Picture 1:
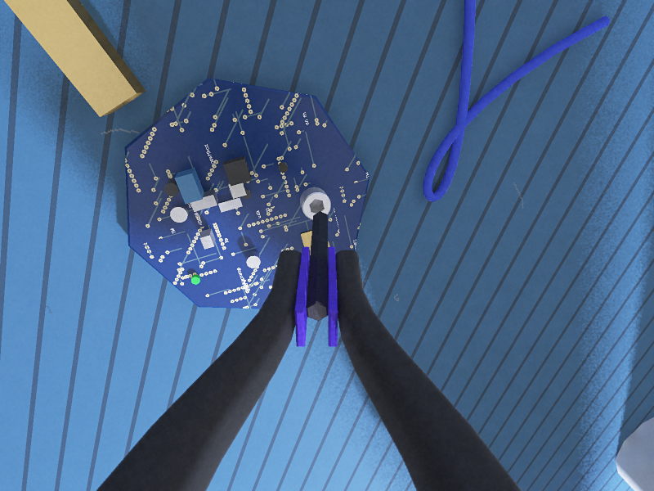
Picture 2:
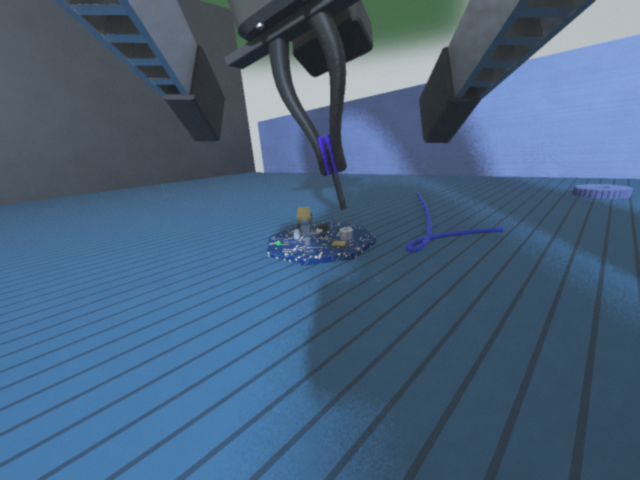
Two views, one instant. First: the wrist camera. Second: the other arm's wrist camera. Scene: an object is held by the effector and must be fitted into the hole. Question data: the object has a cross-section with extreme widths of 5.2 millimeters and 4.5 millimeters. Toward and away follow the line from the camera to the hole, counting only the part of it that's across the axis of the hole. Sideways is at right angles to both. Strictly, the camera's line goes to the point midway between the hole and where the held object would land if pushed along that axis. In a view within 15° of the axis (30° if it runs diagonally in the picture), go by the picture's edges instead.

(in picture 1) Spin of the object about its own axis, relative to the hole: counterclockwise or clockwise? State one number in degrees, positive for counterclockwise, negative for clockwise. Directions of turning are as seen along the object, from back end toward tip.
-8
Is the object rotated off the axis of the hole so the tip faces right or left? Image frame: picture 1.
Right
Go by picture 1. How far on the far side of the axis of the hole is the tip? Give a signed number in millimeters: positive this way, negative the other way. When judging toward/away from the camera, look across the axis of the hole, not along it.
-2.1
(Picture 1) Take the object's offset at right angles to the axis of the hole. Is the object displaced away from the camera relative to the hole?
No
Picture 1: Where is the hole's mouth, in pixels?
(317, 206)
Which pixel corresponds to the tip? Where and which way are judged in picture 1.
(320, 218)
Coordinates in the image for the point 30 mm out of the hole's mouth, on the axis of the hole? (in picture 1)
(334, 238)
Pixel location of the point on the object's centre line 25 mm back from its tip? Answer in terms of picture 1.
(319, 254)
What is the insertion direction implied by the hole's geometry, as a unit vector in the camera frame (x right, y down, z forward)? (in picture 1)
[-0.20, -0.40, 0.89]
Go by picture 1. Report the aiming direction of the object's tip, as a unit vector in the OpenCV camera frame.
[0.00, -0.46, 0.89]
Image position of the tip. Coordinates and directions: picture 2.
(343, 208)
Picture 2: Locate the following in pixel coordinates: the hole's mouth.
(346, 229)
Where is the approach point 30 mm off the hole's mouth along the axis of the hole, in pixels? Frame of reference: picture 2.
(344, 191)
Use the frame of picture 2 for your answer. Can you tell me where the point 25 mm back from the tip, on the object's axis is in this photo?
(335, 177)
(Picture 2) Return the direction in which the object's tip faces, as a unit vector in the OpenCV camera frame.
[0.27, 0.92, 0.27]
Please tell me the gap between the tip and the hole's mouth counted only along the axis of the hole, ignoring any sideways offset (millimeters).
16.1
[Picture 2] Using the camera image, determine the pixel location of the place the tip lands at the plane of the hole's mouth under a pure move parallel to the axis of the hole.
(344, 228)
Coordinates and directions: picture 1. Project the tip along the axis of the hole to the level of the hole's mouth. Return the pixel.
(312, 203)
